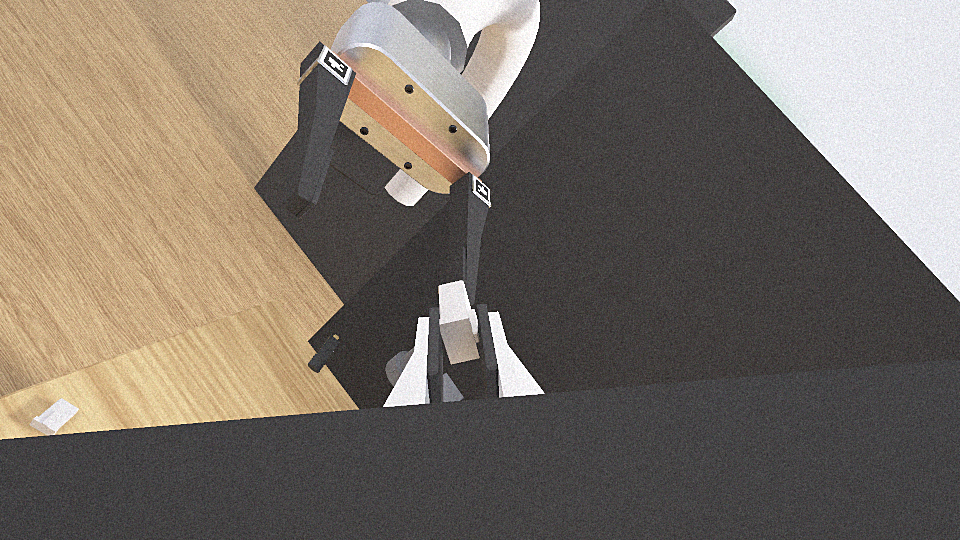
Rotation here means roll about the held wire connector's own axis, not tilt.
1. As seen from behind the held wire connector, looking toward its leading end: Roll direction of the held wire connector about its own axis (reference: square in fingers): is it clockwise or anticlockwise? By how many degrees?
10° anticlockwise
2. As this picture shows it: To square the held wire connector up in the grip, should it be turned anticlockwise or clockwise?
Clockwise
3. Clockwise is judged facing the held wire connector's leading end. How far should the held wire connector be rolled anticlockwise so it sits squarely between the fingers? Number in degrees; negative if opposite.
10
